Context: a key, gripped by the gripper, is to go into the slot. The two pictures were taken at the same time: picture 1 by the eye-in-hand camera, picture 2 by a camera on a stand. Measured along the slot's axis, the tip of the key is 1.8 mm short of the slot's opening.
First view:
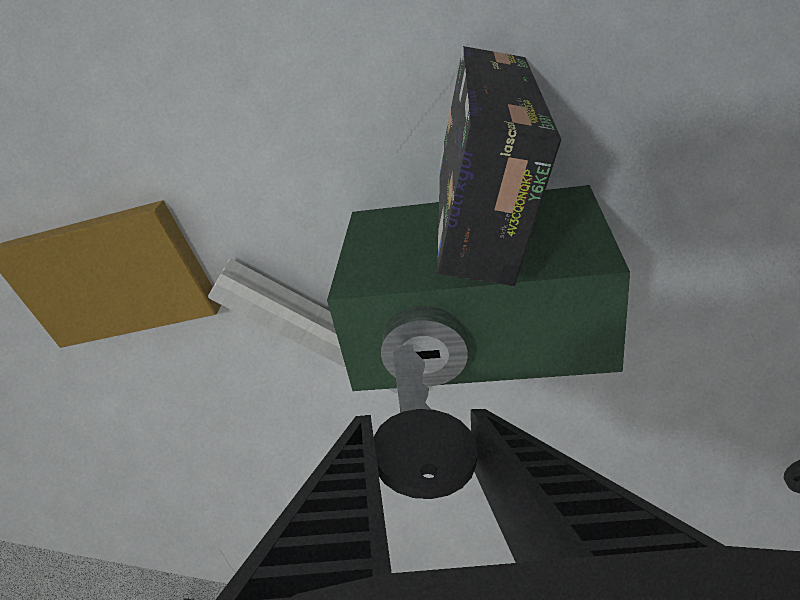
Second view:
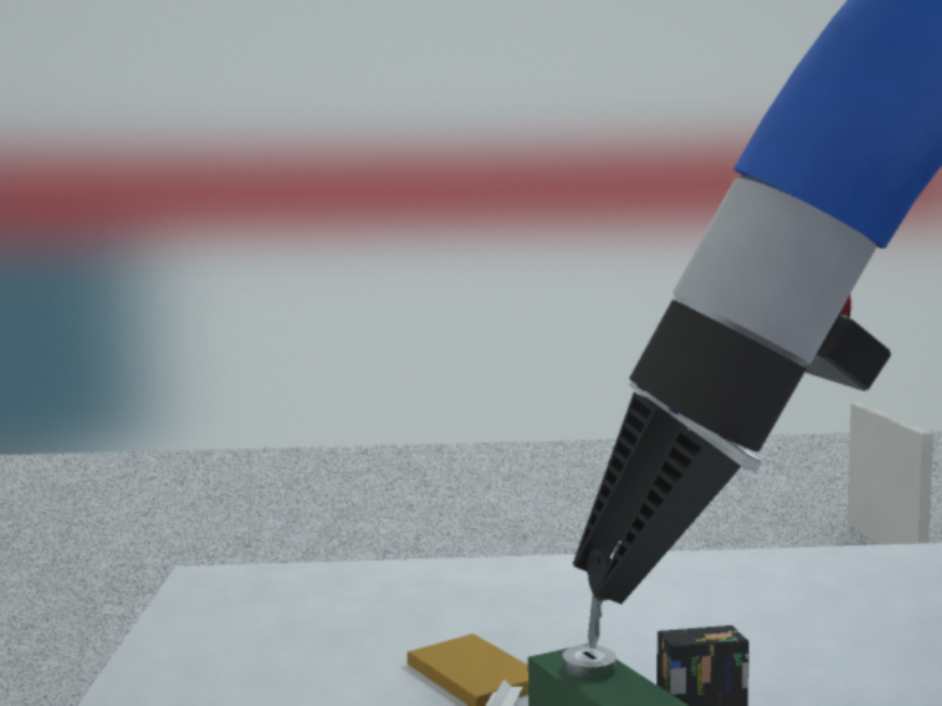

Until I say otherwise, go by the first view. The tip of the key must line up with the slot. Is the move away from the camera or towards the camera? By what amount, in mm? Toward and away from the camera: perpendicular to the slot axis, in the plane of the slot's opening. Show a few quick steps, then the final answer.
The first view: tip at (407, 348), slot at (424, 355)
The second view: tip at (592, 647), slot at (589, 655)
Let g be the gap along the axis, d the offset away from the first view's camera, and s the offset to the right in the first view
s ≈ -5.1 mm
In the first view it looks -1.6 mm out along the axis: 0.65 g + 0.76 d + 0.02 s = -1.6
In the second view it looks 4.0 mm out along the axis: 0.92 g - 0.15 d - 0.37 s = 4.0
Solving: g = 1.7 mm, d = -3.5 mm
=> away, 3.5 mm
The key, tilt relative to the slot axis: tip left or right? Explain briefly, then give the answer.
Tip at (407, 348)
50 mm back along its center line: (430, 486)
If it were straight, that would be at (395, 492)
The difference has a component of 34.5 px right
At about 4.45 px/mm, that's 34.5 / 4.45 = 7.8 mm
Its back end leans asin(7.8 / 50) = 9° that way, so its tip points left
=> left
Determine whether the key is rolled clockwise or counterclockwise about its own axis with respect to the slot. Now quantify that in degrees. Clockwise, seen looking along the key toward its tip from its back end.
clockwise, 10 degrees
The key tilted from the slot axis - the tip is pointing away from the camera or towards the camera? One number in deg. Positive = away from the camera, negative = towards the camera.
+3
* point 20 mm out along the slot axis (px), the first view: (421, 403)
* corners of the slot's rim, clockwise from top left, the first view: (407, 352), (439, 349), (440, 357), (409, 360)
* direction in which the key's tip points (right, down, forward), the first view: [-0.10, -0.55, 0.83]
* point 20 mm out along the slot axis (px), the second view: (589, 616)
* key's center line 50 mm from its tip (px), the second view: (602, 554)
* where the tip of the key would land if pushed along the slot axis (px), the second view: (592, 650)
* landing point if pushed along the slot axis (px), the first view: (407, 344)
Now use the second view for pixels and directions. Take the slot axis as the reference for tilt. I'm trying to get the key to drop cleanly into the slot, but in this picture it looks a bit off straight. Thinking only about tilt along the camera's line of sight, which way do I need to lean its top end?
Away from the camera
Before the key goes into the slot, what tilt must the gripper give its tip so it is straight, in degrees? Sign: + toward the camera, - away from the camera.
+7°
